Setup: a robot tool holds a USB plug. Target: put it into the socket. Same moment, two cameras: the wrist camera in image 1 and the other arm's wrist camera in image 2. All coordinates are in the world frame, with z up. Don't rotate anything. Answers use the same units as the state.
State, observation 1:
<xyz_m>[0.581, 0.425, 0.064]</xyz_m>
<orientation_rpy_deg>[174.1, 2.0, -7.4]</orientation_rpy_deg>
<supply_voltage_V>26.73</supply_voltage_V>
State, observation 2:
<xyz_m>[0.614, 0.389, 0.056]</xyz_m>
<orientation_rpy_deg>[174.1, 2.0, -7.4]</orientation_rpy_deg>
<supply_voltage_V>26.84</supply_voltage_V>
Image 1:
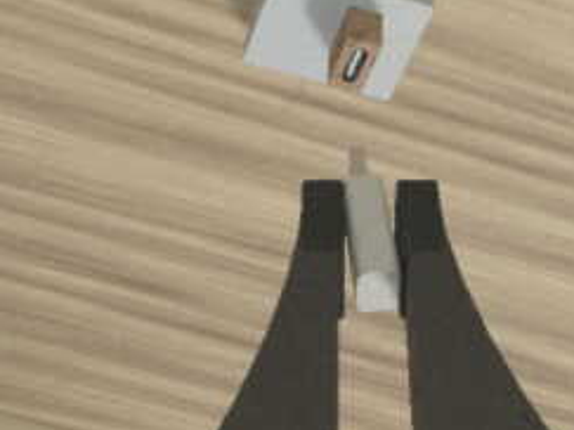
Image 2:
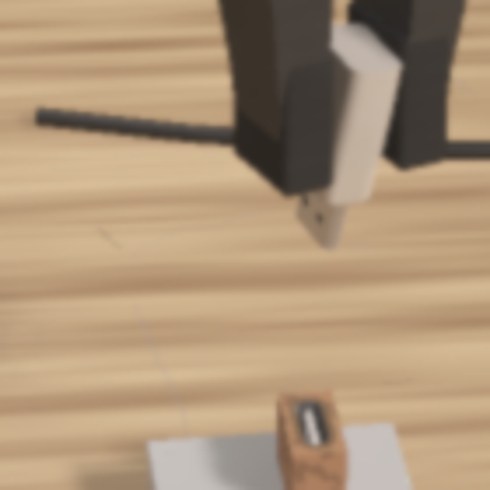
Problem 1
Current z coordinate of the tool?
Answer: 0.056
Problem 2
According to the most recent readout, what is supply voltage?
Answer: 26.84 V
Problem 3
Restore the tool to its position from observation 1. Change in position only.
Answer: [-0.033, 0.036, 0.008]
